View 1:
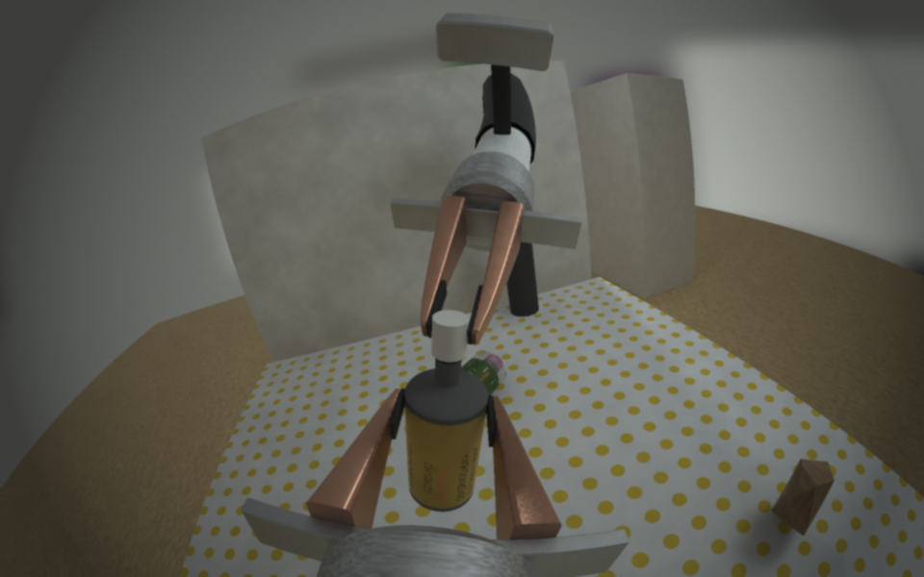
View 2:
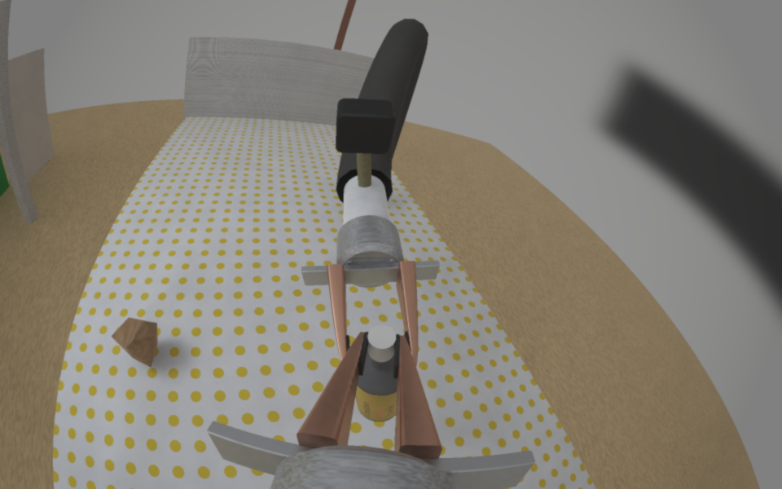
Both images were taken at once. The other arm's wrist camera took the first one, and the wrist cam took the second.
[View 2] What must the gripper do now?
It's lined up and straight, so slide it straight on.
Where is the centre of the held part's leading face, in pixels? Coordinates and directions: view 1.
(448, 352)
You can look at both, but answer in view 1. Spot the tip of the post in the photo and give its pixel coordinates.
(448, 357)
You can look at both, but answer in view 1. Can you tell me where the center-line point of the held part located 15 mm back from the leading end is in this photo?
(450, 321)
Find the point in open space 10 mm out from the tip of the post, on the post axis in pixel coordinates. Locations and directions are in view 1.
(449, 337)
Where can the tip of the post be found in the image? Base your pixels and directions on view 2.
(381, 353)
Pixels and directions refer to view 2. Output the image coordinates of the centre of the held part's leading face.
(381, 350)
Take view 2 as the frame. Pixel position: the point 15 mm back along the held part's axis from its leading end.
(381, 338)
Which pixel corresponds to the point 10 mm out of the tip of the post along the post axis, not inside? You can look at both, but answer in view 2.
(381, 345)
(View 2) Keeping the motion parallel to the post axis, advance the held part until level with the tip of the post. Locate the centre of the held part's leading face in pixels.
(381, 352)
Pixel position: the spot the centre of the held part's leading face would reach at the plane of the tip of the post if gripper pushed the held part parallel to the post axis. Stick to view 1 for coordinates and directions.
(448, 357)
